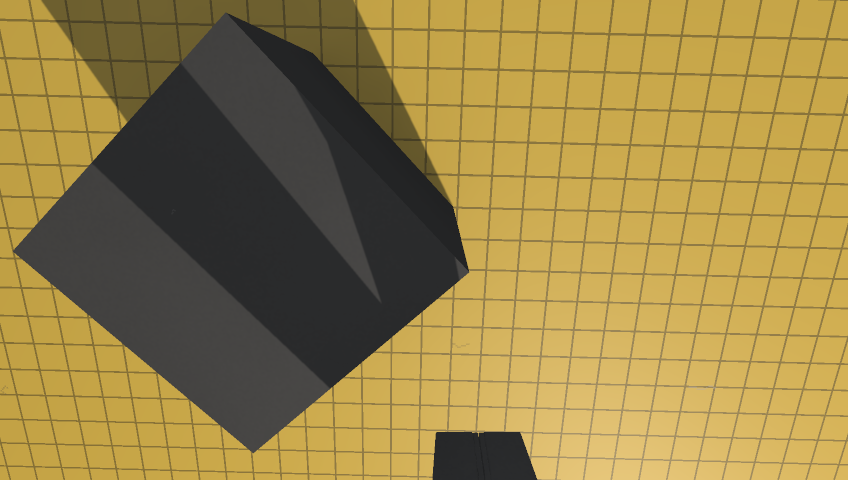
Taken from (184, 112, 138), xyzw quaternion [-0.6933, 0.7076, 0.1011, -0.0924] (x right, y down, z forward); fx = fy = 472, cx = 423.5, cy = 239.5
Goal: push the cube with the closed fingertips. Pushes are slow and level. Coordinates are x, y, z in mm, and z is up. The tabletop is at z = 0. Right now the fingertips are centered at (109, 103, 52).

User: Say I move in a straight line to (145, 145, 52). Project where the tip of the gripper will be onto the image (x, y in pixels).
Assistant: (270, 314)

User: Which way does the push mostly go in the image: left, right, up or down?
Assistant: left

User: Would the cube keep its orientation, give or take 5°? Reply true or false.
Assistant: false

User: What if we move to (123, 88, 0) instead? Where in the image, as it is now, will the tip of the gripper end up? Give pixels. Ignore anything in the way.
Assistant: (509, 305)

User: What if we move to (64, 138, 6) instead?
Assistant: (360, 475)

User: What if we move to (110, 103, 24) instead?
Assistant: (467, 385)
